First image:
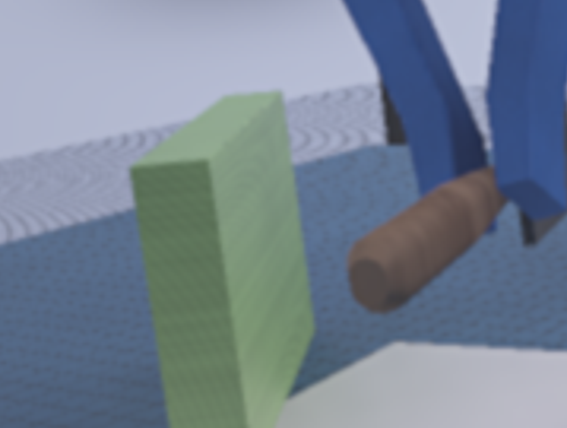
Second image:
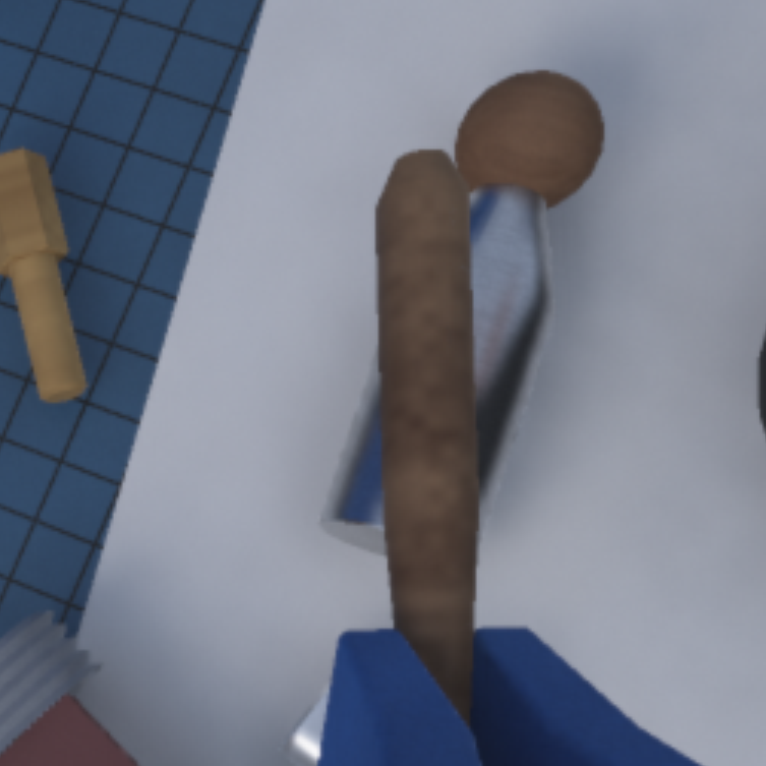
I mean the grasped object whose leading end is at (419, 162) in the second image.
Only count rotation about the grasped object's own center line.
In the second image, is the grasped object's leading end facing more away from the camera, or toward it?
Away
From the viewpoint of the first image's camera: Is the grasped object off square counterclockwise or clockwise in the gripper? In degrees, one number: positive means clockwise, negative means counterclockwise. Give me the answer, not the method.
10
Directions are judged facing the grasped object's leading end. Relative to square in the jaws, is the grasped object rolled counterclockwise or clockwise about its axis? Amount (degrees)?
Clockwise, 10 degrees
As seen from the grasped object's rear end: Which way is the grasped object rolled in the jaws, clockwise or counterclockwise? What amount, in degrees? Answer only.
Counterclockwise, 10 degrees
